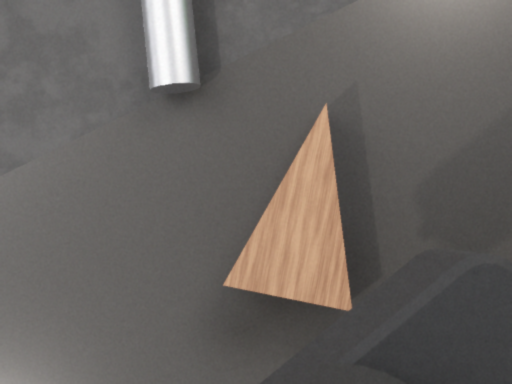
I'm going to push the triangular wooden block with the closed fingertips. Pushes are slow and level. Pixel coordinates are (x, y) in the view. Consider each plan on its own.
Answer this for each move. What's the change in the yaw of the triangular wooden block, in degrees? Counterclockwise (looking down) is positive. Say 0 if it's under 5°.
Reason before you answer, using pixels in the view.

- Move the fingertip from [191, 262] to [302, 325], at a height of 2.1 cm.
Center of mass: [298, 232]
Looking along the push, its line passes 4.4 cm right of the center of mass.
Pushing on the right turns it counterclockwise.
Answer: 48

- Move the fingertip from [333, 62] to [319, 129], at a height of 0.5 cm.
Center of mass: [298, 232]
Looking along the push, its line passes 0.1 cm left of the center of mass.
That leaves almost no lever to turn it.
Answer: 0

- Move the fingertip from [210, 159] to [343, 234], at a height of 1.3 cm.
Center of mass: [298, 232]
Looking along the push, its line passes 1.2 cm left of the center of mass.
Pushing on the left turns it clockwise.
Answer: -43

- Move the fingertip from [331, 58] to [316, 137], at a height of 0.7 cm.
Center of mass: [298, 232]
The line of the push goes through the center of mass.
That leaves almost no lever to turn it.
Answer: 0

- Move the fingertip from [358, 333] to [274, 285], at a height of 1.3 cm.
Center of mass: [298, 232]
Looking along the push, its line passes 3.3 cm left of the center of mass.
Pushing on the left turns it clockwise.
Answer: -24

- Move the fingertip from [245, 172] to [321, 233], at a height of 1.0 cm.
Center of mass: [298, 232]
Looking along the push, its line passes 0.8 cm left of the center of mass.
Pushing on the left turns it clockwise.
Answer: -28
